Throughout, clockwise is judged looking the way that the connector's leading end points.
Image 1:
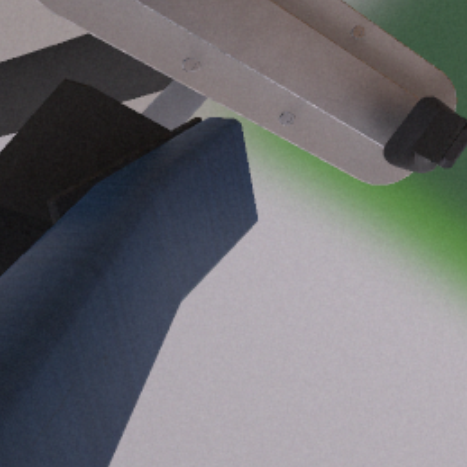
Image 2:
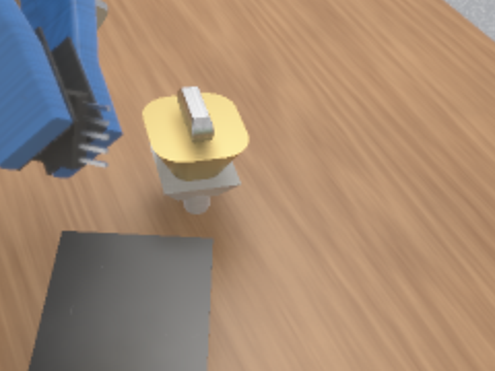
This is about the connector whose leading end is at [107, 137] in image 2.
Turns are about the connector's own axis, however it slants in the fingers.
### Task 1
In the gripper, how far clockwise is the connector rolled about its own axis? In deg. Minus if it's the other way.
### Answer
16
